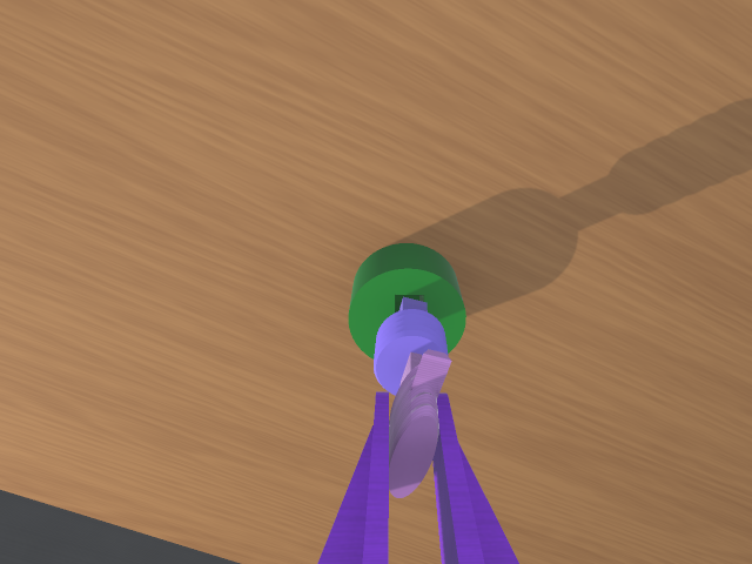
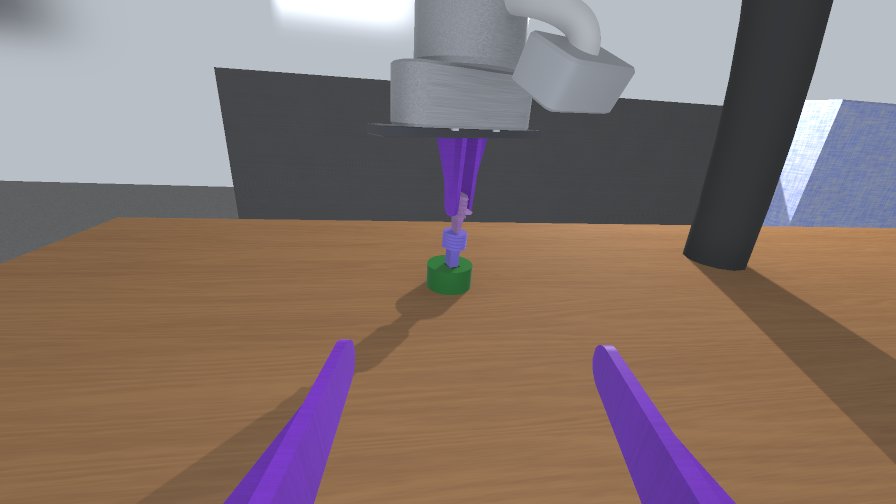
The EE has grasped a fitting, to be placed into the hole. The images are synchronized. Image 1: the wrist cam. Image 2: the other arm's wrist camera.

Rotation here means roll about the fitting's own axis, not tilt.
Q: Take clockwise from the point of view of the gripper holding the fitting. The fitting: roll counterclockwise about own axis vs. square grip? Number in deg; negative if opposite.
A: -13.7
